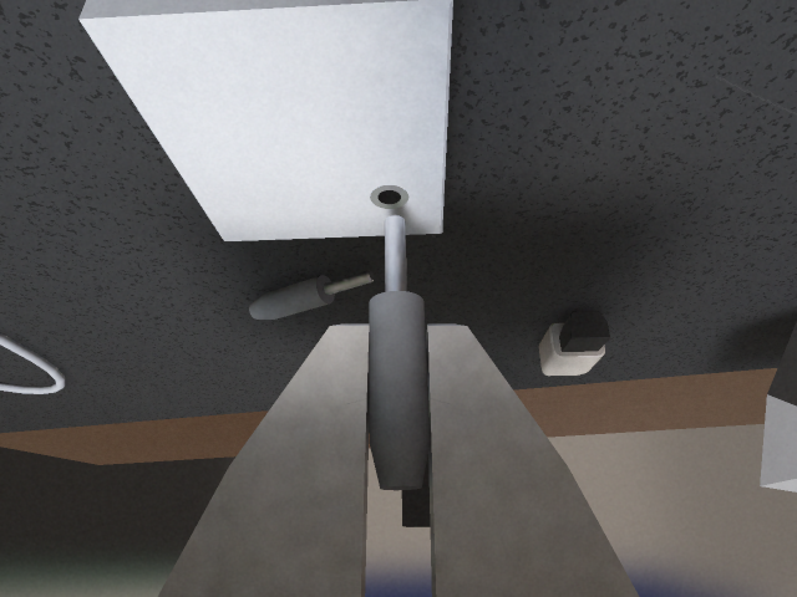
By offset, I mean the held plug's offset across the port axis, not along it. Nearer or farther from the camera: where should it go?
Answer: nearer

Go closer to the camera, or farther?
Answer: Closer.

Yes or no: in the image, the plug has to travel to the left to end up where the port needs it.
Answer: Yes

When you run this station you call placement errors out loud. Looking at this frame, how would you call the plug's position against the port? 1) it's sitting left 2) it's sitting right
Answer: 2

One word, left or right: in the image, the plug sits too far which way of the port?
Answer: right
